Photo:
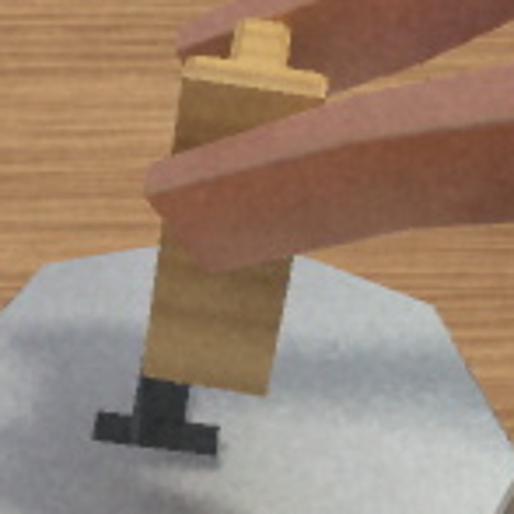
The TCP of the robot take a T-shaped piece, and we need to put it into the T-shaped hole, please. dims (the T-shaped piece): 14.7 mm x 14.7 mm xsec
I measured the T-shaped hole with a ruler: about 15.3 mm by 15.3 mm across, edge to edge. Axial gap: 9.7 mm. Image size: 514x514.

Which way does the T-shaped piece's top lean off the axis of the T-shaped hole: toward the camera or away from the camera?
Away
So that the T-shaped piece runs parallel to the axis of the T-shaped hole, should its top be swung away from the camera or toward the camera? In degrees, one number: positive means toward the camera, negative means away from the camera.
8.3
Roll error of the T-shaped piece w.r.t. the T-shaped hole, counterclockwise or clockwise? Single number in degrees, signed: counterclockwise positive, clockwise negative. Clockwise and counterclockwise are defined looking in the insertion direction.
-1.1
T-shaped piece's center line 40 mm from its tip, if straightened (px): (228,88)
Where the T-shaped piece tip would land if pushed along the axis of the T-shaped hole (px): (205,408)
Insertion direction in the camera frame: [0.05, 0.73, 0.68]
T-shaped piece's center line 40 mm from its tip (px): (258,60)
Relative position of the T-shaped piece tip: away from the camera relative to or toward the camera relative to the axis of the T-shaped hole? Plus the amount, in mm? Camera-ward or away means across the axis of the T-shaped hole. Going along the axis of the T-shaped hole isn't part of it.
Toward, 1 mm
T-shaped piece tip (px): (209,354)
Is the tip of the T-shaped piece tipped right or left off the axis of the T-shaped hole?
Left
